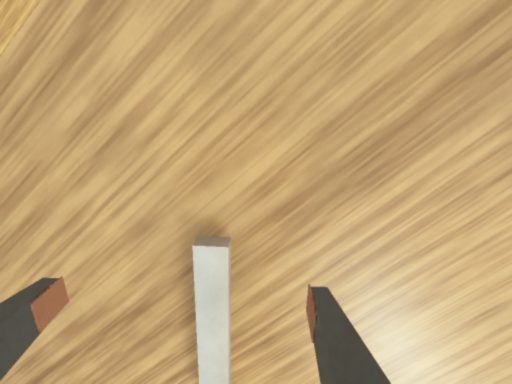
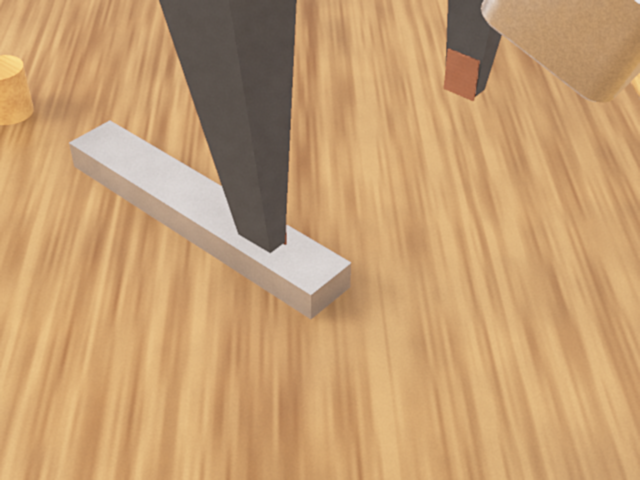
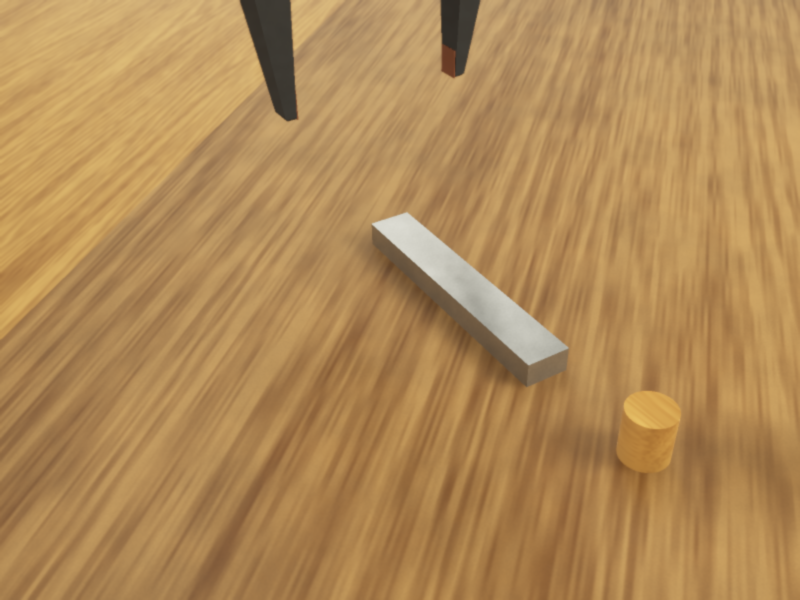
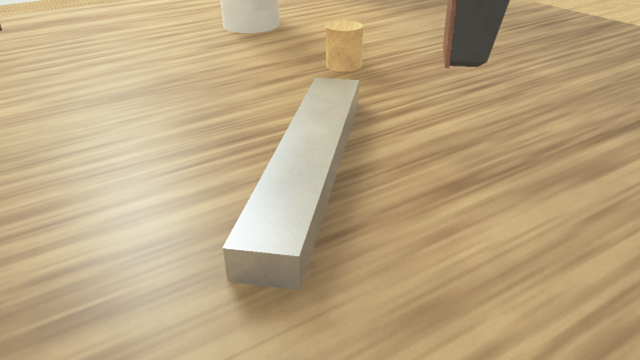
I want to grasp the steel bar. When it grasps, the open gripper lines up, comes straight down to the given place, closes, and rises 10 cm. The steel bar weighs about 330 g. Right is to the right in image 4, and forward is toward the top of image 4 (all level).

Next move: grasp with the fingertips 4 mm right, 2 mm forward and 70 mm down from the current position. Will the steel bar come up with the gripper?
No.
